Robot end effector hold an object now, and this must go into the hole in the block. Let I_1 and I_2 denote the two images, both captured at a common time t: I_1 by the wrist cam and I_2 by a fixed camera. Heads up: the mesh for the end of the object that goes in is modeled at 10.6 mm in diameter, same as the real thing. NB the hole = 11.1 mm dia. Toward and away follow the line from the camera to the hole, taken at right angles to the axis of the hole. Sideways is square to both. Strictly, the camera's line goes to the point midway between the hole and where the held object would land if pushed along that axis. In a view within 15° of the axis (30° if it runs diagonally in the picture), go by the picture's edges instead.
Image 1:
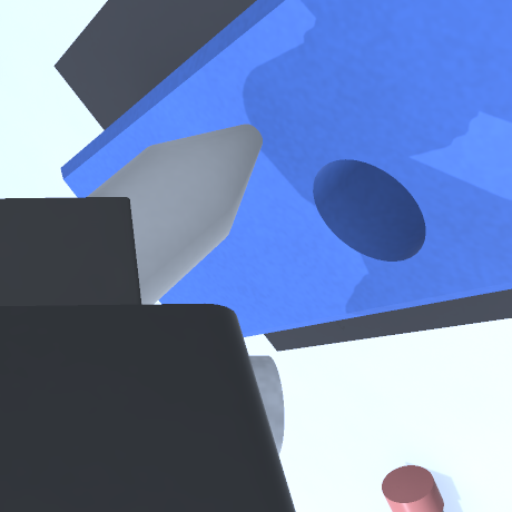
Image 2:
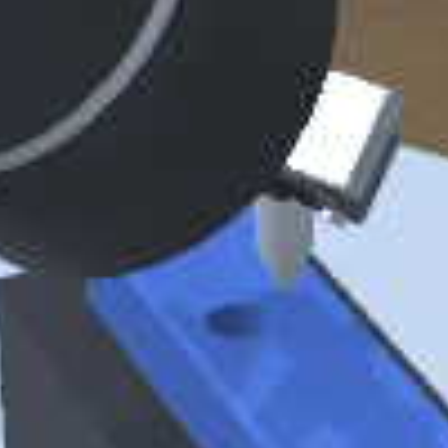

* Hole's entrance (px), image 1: (366, 211)
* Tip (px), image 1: (251, 136)
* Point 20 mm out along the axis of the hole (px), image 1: (223, 355)
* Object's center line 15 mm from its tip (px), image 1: (141, 231)
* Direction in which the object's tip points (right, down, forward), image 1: [0.72, -0.60, 0.36]
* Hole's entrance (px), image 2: (236, 321)
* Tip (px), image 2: (285, 286)
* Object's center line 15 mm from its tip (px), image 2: (284, 214)
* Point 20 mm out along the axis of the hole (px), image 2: (234, 223)
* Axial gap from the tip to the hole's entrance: 1.7 mm
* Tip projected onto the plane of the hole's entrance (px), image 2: (285, 294)
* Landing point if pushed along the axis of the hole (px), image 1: (262, 126)
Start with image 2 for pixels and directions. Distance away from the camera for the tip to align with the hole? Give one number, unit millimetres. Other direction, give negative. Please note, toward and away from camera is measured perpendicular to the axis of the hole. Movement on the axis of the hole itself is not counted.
-8.5
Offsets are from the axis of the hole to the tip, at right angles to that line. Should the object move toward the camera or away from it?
toward
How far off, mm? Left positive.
-8.7 mm
